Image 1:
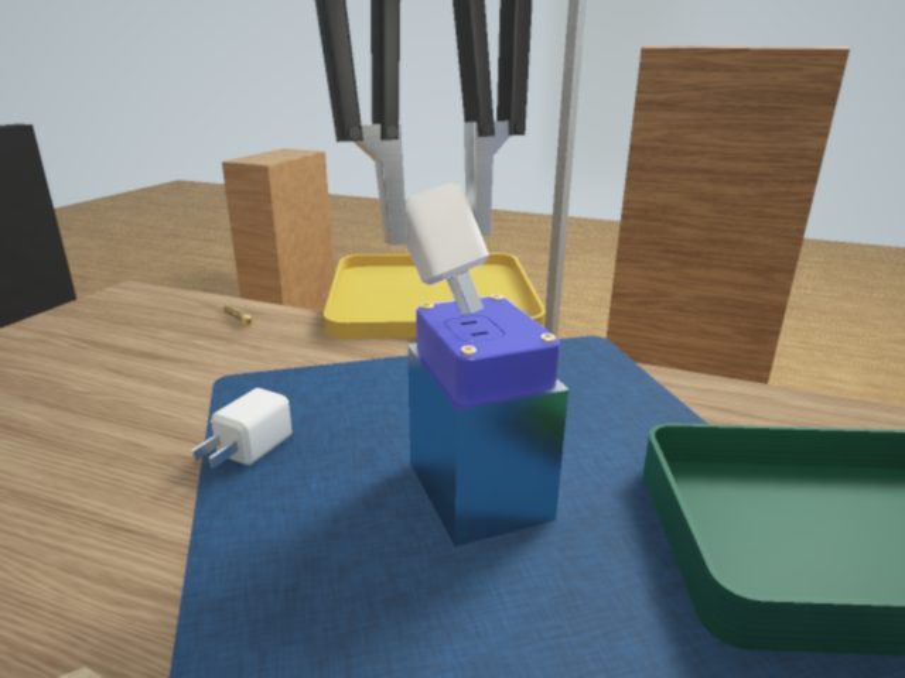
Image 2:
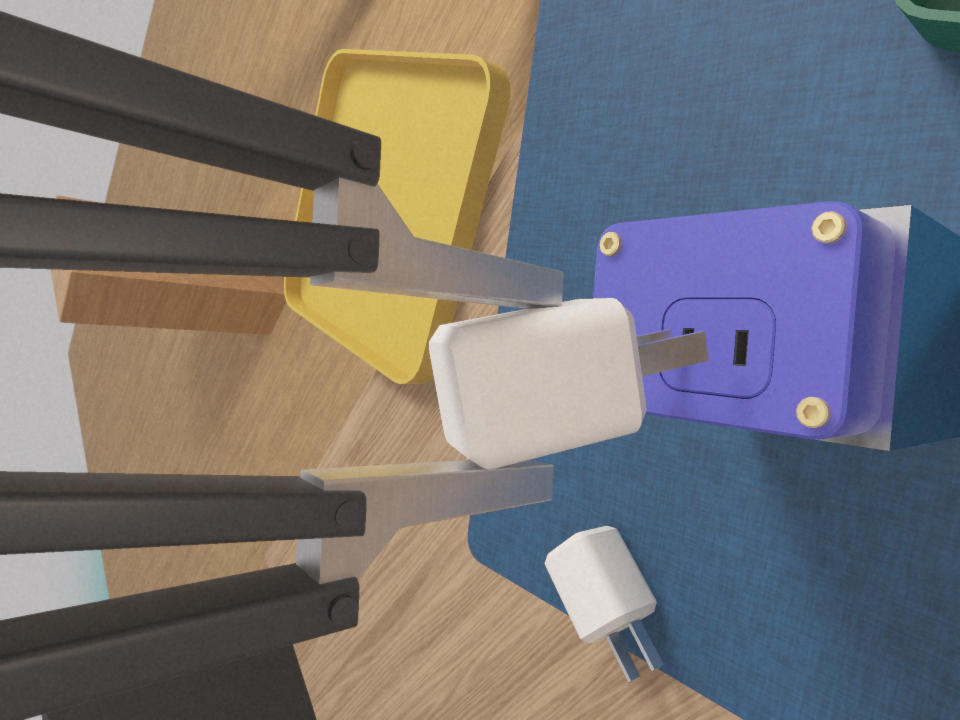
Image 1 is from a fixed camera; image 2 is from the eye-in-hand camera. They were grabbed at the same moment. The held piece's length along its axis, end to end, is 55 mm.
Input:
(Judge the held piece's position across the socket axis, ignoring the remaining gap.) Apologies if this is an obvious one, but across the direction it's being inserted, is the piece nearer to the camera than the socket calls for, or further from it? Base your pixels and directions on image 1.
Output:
further

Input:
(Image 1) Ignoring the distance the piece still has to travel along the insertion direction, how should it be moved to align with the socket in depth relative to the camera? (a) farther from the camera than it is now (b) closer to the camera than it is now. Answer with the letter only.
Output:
b

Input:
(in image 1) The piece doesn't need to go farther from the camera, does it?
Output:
No, it doesn't.

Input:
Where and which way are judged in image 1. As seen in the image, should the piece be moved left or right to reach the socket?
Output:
Right

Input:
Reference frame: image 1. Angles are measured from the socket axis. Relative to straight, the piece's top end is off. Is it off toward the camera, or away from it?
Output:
away

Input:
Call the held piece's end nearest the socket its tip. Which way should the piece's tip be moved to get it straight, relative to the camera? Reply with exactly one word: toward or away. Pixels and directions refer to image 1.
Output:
away

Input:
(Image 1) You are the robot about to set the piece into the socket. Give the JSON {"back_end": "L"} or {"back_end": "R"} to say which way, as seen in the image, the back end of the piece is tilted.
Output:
{"back_end": "L"}
